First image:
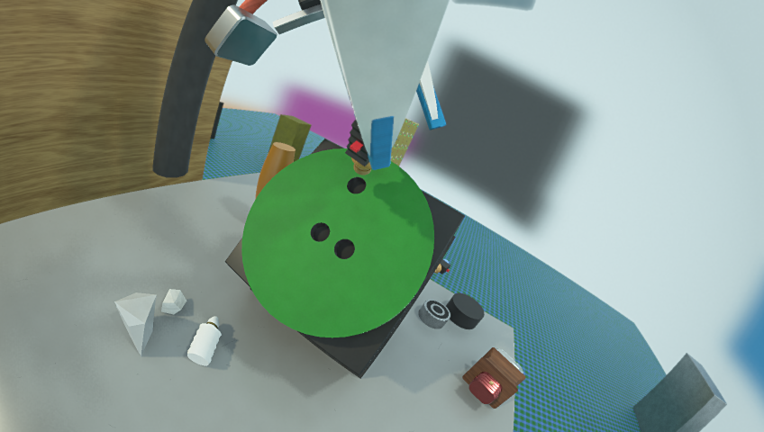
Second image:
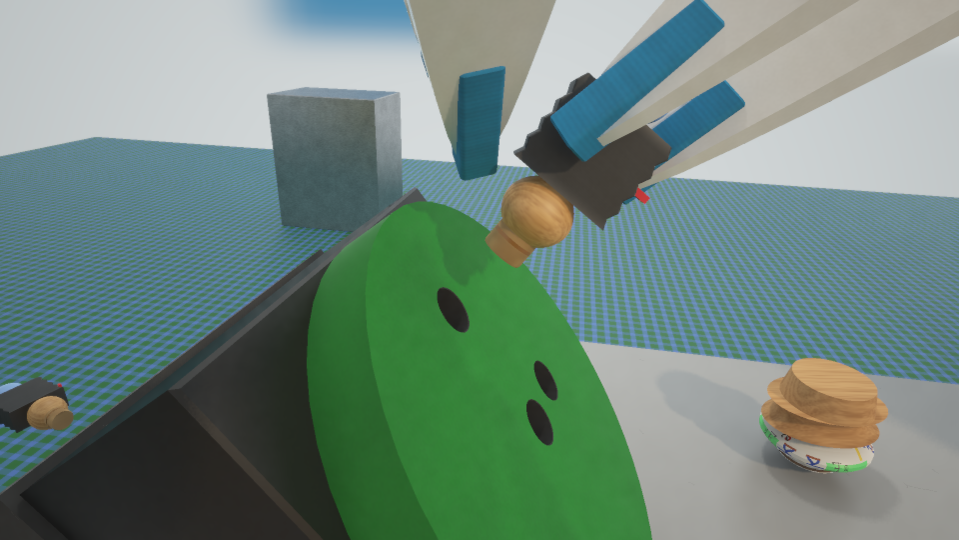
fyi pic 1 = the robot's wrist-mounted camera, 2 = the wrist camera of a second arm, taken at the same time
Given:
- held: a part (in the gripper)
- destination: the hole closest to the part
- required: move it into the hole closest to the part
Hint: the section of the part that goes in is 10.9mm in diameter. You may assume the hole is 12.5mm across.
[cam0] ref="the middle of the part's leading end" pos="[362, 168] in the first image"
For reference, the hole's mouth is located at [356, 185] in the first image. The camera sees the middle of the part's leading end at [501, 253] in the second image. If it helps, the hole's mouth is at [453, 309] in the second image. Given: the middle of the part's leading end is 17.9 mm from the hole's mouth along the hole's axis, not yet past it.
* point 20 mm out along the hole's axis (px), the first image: [351, 169]
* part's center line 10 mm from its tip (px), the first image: [365, 157]
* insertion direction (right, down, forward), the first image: [0.06, 0.38, 0.92]
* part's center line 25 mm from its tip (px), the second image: [570, 174]
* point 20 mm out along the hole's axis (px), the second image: [518, 271]
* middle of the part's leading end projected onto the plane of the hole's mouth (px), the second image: [445, 288]
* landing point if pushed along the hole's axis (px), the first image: [365, 182]
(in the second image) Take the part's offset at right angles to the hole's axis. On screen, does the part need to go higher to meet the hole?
No
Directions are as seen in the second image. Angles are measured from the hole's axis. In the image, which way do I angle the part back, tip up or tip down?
Tip up
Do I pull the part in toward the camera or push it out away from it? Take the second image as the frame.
Pull it in toward the camera, 2.5 mm.
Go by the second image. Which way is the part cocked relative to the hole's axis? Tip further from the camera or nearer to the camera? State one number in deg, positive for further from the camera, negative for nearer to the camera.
-8
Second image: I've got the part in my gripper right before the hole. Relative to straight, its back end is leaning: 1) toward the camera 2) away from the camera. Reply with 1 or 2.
2
